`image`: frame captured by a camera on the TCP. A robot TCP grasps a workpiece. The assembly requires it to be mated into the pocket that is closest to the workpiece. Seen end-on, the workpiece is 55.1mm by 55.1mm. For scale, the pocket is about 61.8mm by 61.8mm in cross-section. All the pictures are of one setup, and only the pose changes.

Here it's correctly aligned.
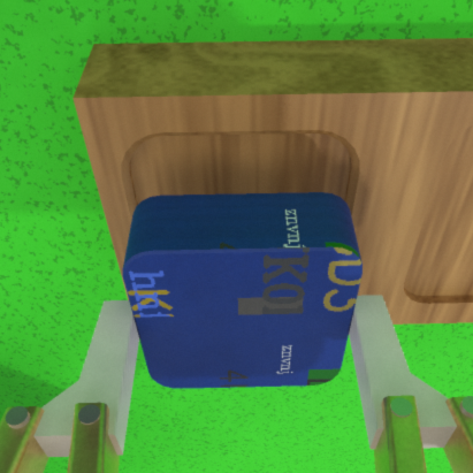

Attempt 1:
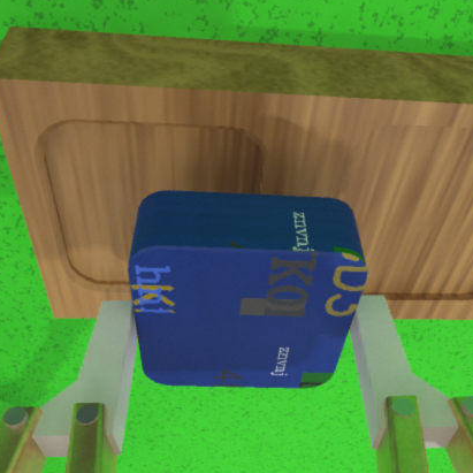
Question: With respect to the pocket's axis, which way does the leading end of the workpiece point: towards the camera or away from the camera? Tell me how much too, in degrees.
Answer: 0°
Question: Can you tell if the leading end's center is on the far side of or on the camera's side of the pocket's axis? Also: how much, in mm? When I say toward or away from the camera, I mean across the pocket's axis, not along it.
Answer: camera's side, 1.8 mm

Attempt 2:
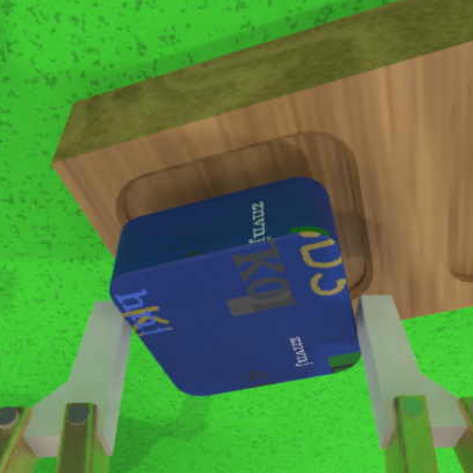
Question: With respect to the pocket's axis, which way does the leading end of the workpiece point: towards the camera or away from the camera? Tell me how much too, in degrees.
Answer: 0°
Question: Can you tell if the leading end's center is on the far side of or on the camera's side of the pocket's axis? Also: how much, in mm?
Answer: far side, 0.6 mm

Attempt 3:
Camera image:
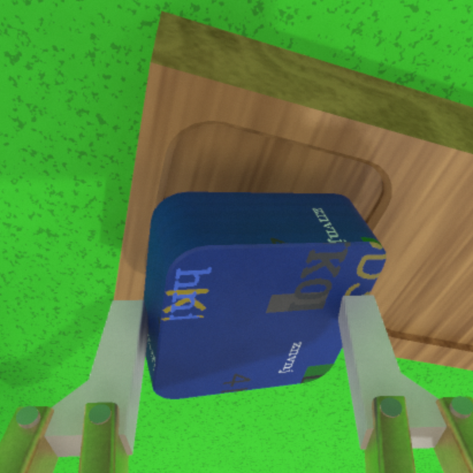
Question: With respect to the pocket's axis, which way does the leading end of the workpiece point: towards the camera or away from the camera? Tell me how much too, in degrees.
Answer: 0°
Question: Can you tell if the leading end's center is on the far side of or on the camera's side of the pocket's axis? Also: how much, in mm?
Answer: camera's side, 1.8 mm

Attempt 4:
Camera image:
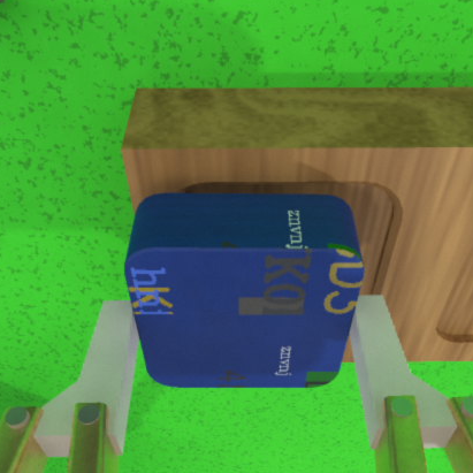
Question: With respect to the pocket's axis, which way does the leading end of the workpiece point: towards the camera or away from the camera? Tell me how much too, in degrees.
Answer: 0°
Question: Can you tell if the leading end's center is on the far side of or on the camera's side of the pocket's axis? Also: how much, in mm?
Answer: camera's side, 8.3 mm
